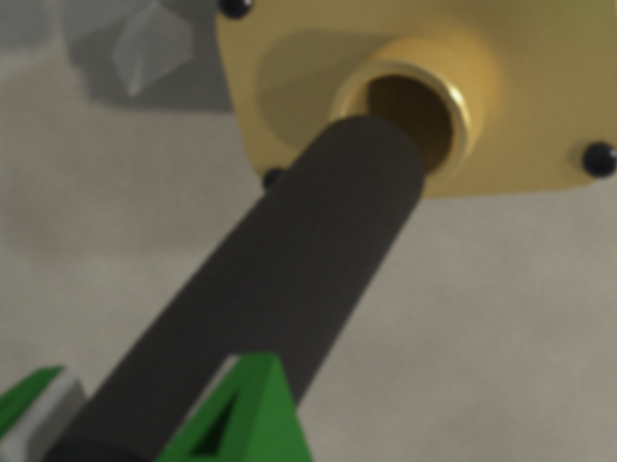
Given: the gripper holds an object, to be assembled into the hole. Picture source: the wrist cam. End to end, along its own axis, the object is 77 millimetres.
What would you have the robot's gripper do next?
It's lined up and straight, so push it straight in.
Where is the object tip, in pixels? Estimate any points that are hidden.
(369, 167)
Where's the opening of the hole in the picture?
(397, 129)
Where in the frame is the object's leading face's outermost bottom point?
(374, 212)
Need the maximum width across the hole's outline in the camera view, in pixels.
114
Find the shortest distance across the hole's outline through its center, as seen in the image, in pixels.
101
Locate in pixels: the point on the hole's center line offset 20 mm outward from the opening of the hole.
(358, 181)
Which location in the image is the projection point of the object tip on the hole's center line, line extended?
(368, 167)
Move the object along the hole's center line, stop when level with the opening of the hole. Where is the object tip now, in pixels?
(398, 129)
